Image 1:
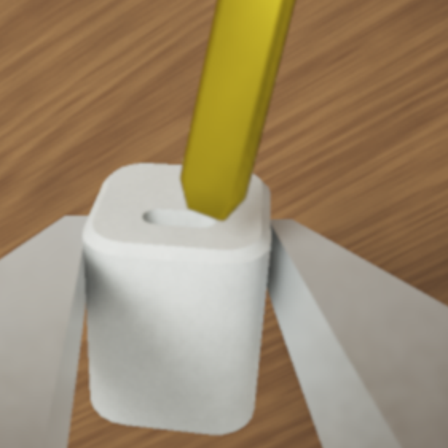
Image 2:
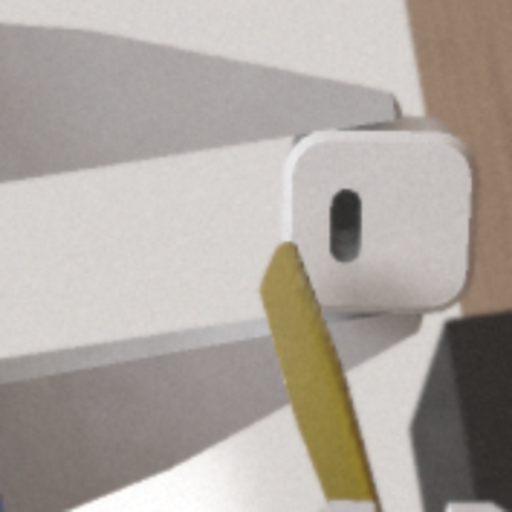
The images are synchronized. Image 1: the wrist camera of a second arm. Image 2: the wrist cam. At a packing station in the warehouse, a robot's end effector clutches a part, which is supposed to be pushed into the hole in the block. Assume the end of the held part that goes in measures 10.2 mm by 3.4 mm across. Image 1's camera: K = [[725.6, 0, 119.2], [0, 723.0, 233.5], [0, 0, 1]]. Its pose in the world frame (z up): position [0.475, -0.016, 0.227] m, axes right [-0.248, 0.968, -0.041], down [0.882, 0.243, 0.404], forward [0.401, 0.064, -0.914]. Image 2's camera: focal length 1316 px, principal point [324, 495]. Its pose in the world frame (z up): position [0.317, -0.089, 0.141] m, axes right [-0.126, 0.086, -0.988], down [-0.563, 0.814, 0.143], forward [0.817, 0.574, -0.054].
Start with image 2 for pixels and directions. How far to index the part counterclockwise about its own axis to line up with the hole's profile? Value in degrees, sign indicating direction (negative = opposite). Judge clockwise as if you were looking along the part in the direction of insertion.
24
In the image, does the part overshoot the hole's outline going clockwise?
Yes.
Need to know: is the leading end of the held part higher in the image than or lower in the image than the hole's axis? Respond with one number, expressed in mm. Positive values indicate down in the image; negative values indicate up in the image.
5
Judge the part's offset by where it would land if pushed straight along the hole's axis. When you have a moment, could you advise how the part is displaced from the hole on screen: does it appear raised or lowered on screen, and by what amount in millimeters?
Lowered, 5 mm
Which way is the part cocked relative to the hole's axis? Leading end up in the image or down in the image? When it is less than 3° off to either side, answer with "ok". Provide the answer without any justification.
up
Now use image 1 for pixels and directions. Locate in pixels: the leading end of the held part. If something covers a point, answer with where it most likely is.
[206, 213]
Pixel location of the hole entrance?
[178, 218]
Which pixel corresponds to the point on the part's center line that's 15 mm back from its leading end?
[230, 110]
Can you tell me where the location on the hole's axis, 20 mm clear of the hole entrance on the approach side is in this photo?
[182, 98]
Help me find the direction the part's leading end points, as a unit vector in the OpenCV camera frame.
[-0.17, 0.91, 0.38]
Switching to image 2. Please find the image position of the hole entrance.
[345, 226]
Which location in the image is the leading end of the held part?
[276, 262]
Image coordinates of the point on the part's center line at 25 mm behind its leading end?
[295, 321]
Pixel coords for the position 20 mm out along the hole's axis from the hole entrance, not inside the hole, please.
[346, 247]
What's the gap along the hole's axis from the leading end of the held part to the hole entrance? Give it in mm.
7 mm
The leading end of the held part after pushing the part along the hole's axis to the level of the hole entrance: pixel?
[277, 254]
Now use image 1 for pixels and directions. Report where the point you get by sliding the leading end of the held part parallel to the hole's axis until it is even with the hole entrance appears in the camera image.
[204, 256]
